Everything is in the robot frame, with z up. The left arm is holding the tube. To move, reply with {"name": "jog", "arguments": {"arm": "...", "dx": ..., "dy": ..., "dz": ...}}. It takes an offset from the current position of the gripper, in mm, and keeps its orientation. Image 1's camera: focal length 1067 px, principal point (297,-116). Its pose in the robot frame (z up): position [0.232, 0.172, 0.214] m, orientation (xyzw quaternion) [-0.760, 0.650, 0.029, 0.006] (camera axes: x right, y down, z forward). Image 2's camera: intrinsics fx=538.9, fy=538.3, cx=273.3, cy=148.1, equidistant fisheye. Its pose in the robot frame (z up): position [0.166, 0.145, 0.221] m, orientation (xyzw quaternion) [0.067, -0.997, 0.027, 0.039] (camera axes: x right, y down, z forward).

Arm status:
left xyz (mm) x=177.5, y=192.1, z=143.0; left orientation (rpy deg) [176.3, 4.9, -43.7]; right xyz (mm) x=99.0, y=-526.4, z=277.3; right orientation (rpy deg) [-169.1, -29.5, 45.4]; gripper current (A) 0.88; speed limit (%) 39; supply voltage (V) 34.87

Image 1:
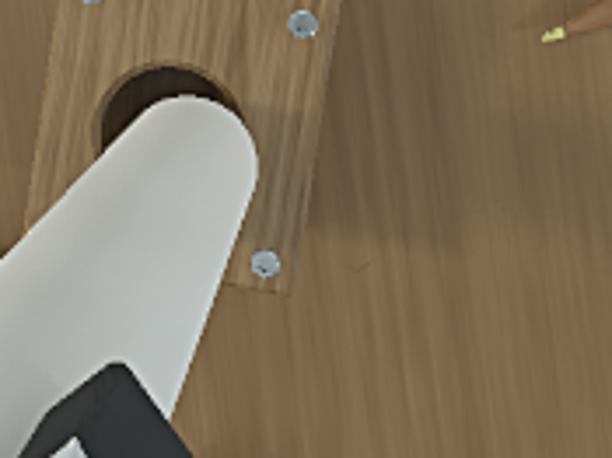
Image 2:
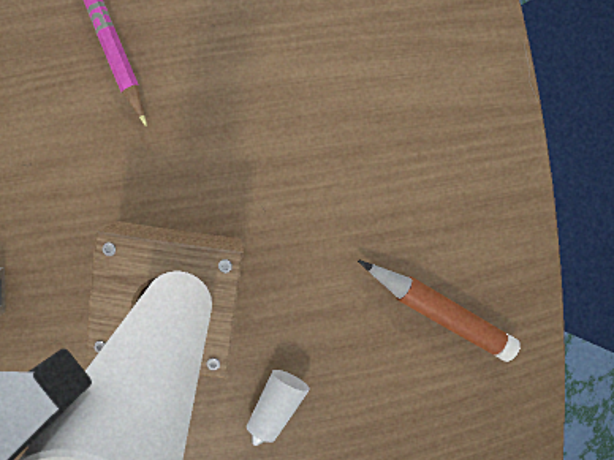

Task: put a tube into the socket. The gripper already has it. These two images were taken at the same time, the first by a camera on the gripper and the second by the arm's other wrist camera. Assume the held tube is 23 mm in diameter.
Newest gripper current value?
0.88 A
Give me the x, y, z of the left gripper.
x=177.5, y=192.1, z=143.0
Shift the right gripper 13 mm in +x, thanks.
{"name": "jog", "arguments": {"arm": "right", "dx": 13.0, "dy": 0.0, "dz": 0.0}}
